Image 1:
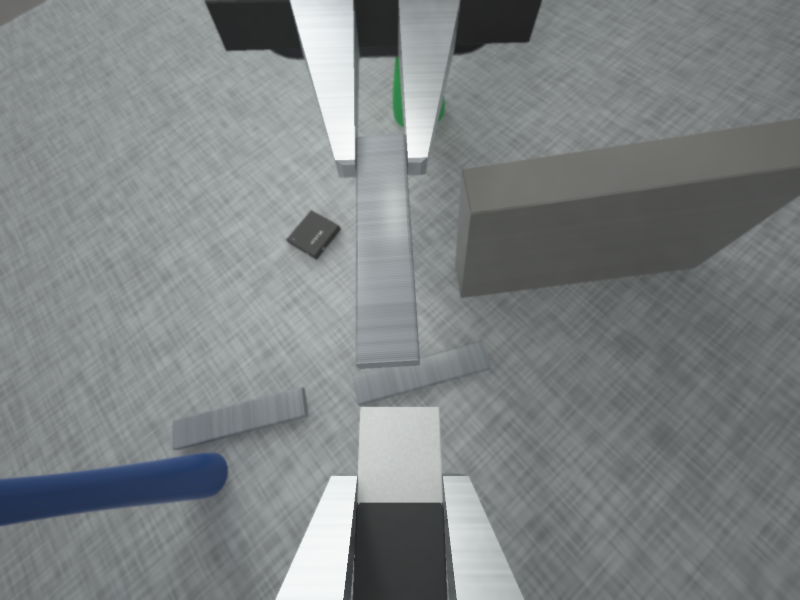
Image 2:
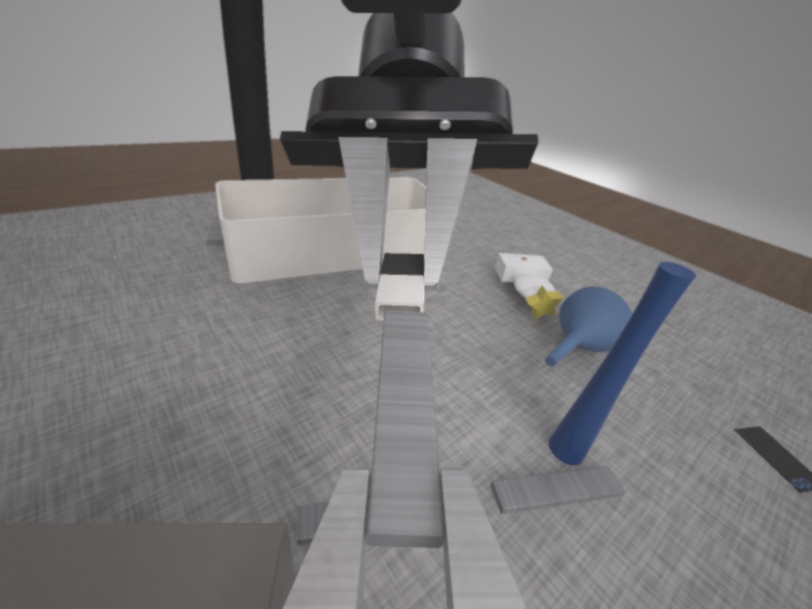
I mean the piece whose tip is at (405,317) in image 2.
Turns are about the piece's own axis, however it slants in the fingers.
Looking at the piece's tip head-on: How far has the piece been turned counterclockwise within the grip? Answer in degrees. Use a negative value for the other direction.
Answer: 4
